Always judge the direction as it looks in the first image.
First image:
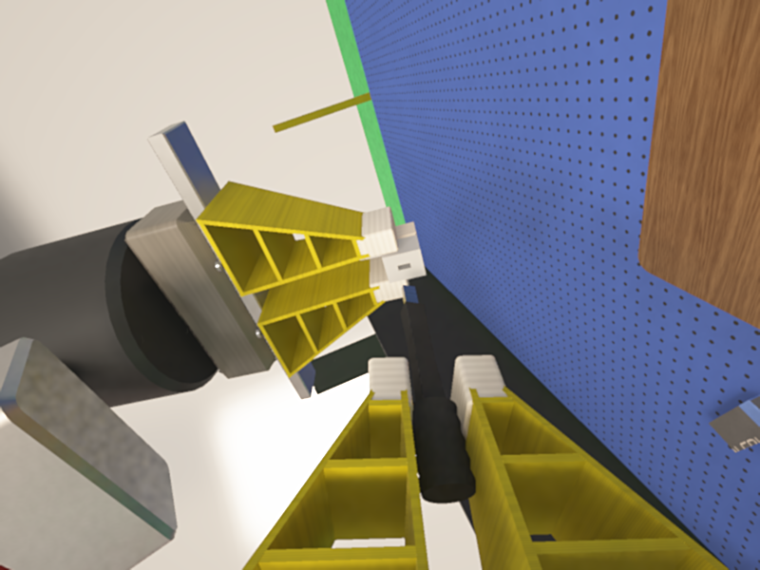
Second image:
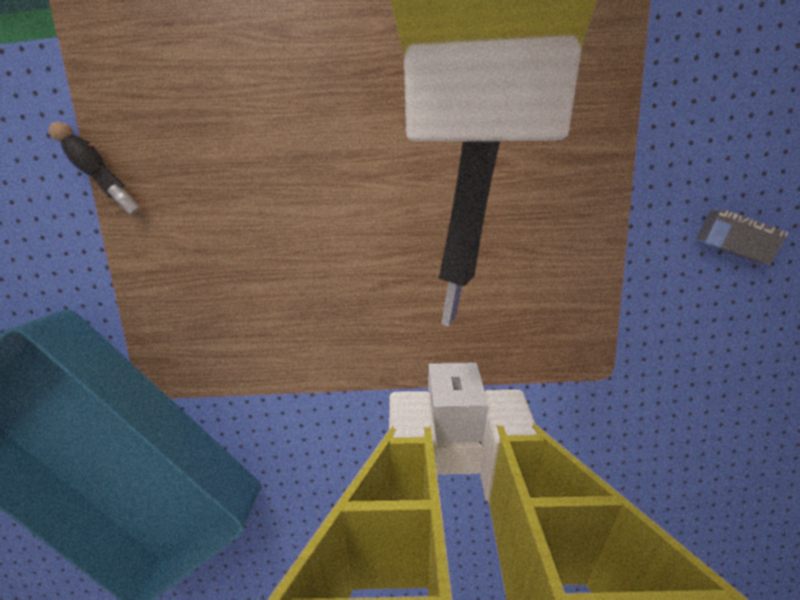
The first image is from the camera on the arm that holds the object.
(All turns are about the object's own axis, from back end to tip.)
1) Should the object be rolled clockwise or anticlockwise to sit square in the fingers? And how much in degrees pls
16° anticlockwise

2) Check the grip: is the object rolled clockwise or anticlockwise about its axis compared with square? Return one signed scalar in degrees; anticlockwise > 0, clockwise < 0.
-16

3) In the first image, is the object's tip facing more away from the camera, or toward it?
away
